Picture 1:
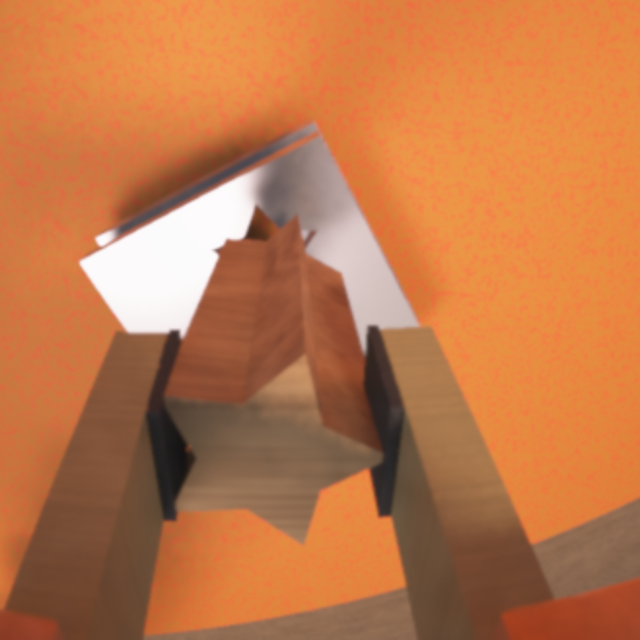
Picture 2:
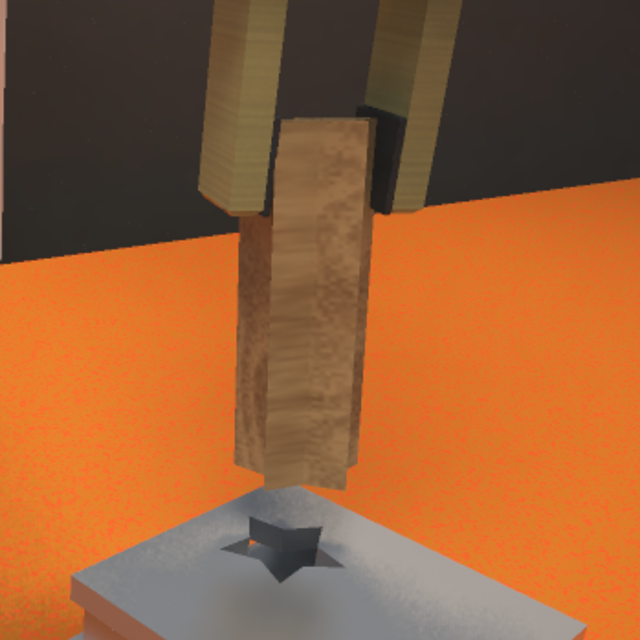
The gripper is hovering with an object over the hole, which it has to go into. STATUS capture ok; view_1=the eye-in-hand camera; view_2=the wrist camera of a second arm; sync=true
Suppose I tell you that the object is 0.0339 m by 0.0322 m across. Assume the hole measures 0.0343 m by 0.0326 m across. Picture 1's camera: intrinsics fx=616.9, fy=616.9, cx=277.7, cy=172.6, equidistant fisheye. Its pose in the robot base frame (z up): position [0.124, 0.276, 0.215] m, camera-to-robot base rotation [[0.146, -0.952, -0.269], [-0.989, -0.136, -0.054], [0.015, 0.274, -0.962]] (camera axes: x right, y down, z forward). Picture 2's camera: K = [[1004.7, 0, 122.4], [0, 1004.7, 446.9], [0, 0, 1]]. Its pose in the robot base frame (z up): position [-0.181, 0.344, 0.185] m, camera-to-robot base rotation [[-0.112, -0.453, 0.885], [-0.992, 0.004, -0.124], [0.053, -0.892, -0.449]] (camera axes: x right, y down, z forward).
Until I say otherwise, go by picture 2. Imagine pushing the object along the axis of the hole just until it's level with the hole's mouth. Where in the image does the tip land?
(287, 538)

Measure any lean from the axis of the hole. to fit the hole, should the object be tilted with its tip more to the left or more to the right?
left

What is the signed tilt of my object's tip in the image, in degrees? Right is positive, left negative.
5°

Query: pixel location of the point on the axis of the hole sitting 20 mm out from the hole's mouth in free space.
(292, 484)

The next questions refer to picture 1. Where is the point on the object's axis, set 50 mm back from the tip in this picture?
(273, 346)

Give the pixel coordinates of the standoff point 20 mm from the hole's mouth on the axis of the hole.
(266, 284)

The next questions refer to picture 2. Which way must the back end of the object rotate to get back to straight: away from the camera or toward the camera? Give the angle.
Toward the camera, 6°

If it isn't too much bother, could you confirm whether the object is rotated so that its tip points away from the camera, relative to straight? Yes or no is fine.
No

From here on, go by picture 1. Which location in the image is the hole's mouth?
(266, 256)

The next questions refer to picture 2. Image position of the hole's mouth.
(283, 547)

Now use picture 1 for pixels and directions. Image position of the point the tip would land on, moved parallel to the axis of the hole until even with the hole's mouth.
(277, 244)

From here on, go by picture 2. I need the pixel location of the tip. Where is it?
(297, 471)

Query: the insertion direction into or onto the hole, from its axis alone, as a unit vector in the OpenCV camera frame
[-0.05, 0.89, 0.45]

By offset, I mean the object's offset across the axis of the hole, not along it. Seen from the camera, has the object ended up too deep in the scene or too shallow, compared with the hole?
Too deep

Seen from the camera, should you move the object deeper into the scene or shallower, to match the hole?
Shallower

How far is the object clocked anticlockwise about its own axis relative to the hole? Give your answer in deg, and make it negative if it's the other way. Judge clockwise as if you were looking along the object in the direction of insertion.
-28

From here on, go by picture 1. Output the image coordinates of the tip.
(278, 273)

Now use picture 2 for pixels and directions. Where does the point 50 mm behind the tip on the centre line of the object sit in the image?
(306, 287)

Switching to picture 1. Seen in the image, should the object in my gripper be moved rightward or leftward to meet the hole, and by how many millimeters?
Leftward, 3.3 mm
